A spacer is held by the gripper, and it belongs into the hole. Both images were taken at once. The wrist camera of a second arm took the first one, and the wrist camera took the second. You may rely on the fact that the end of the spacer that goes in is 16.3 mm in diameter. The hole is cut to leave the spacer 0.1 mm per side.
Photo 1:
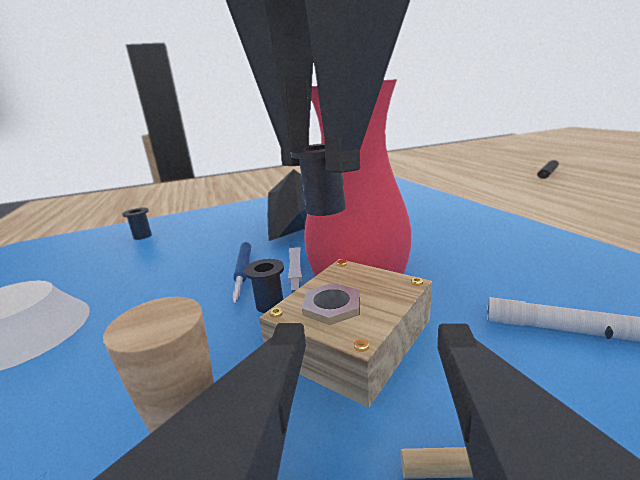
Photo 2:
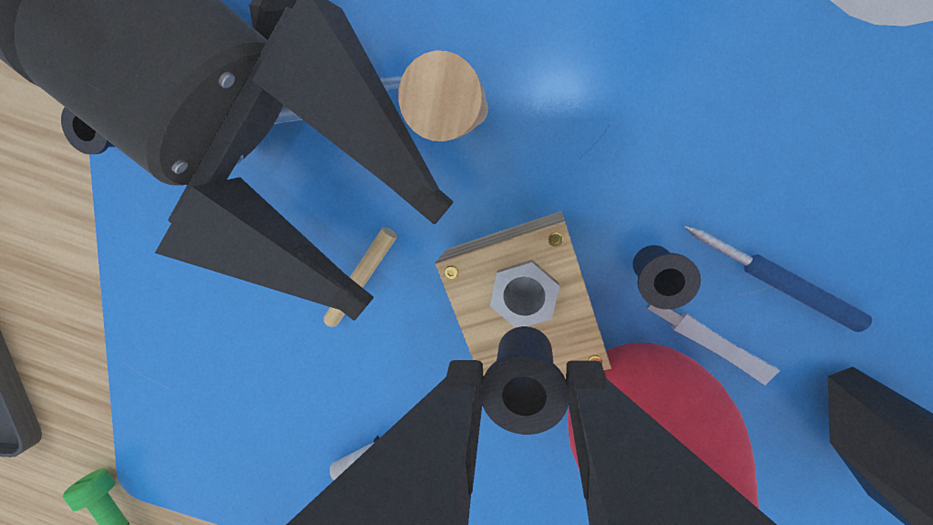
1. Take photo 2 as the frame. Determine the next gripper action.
Move the spacer 1.5 mm left and 1.6 mm towards the camera. Then slide it straight in.
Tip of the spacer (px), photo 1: (325, 209)
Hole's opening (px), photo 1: (331, 298)
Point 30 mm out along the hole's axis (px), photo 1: (326, 237)
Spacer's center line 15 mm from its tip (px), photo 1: (321, 173)
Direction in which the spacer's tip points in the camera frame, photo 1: [0.11, 0.91, 0.39]
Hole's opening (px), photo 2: (524, 296)
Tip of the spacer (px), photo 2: (524, 351)
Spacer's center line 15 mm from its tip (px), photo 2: (524, 376)
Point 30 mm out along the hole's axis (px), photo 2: (521, 329)
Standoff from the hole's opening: 41.7 mm
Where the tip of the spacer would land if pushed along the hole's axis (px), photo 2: (527, 300)
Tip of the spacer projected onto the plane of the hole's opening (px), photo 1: (332, 296)
